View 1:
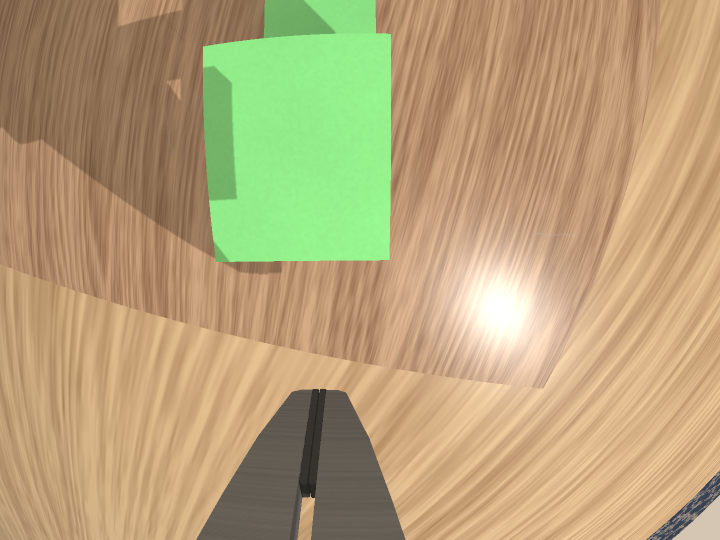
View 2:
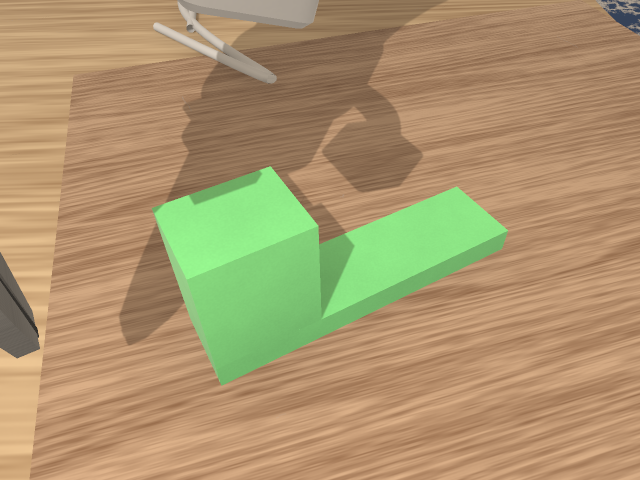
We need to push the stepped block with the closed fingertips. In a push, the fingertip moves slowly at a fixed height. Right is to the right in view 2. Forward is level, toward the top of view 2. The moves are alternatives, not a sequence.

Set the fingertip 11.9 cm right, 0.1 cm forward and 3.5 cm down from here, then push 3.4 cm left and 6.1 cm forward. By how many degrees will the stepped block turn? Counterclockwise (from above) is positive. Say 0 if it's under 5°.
38

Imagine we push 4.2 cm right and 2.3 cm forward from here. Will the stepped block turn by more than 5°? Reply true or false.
false

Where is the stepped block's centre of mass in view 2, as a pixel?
(296, 270)

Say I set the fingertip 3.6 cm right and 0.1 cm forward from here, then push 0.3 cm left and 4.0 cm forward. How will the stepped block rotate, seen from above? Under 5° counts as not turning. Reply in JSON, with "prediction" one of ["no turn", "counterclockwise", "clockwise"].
{"prediction": "clockwise"}

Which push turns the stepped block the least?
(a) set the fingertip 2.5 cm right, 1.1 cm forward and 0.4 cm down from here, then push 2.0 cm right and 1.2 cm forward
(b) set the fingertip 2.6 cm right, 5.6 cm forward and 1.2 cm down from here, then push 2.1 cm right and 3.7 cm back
(a)
